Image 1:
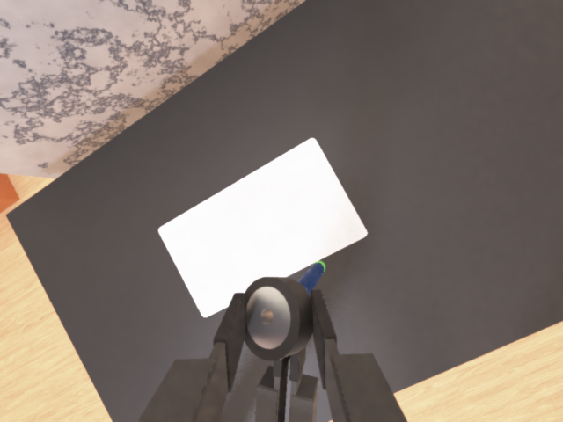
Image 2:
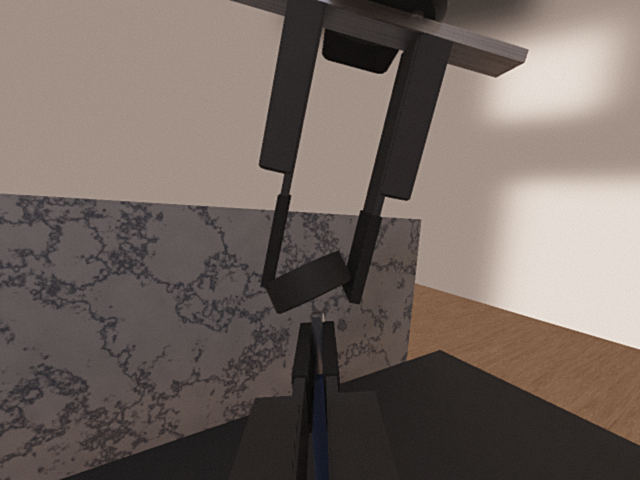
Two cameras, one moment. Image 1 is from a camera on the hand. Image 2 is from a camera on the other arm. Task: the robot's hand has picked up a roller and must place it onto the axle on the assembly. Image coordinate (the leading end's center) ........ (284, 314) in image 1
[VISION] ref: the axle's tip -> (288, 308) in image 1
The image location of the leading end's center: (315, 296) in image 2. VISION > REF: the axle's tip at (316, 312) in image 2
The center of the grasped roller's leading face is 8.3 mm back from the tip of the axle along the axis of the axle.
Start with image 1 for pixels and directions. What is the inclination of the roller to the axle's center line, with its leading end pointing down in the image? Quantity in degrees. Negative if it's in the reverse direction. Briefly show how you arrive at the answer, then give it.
Leading end at (284, 314)
10 mm back along its center line: (272, 315)
If it were straight, that would be at (278, 321)
The difference has a component of 4.0 px up in the image
At about 1.92 px/mm, that's 4.0 / 1.92 = 2.1 mm
Its rear end leans asin(2.1 / 10) = 12° that way, so its leading end points down in the image
Answer: 12

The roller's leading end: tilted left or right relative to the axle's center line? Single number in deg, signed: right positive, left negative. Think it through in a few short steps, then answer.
Leading end at (284, 314)
10 mm back along its center line: (272, 315)
If it were straight, that would be at (278, 321)
The difference has a component of 6.5 px left
At about 1.84 px/mm, that's 6.5 / 1.84 = 3.5 mm
Its rear end leans asin(3.5 / 10) = 20° that way, so its leading end points right
Answer: 20
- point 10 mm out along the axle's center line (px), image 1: (283, 315)
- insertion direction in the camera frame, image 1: [0.28, 0.00, 0.96]
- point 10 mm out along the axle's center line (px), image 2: (315, 292)
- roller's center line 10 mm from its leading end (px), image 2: (306, 277)
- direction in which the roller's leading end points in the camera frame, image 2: [0.43, 0.90, -0.11]
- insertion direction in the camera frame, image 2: [0.07, 0.99, 0.08]
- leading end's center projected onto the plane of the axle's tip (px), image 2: (316, 313)
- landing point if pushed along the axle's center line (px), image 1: (287, 308)

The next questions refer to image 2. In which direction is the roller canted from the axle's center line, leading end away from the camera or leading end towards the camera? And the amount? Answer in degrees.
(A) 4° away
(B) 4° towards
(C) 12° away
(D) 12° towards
D

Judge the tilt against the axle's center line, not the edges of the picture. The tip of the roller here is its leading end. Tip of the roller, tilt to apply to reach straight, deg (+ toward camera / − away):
-12°
